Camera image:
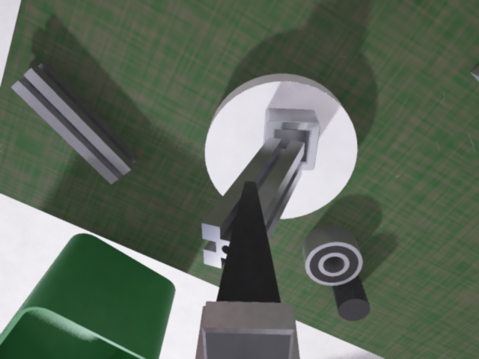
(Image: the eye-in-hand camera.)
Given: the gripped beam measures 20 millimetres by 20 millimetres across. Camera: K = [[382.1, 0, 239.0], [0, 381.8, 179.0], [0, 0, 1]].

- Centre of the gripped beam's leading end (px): (285, 156)
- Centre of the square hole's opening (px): (291, 146)
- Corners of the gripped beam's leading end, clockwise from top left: (269, 137), (304, 142), (301, 174), (267, 168)
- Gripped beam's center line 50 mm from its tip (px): (257, 201)
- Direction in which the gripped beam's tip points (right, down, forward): [0.36, -0.46, 0.81]
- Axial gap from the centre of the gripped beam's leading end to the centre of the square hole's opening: 1.36 cm
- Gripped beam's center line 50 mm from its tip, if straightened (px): (293, 204)
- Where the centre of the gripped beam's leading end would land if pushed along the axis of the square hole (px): (284, 146)

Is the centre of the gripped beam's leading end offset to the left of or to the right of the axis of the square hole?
Left

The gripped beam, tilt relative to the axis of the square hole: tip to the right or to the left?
Right

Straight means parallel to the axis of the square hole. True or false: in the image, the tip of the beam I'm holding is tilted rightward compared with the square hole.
True

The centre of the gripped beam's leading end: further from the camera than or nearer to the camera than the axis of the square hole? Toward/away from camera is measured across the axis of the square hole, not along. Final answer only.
Nearer

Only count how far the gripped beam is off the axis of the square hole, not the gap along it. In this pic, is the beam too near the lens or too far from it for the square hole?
Too near

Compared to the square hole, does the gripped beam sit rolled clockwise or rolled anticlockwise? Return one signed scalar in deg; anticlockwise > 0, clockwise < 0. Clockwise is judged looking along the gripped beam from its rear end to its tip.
+2

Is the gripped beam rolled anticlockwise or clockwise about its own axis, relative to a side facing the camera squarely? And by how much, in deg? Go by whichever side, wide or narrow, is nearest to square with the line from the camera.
Anticlockwise, 25 degrees
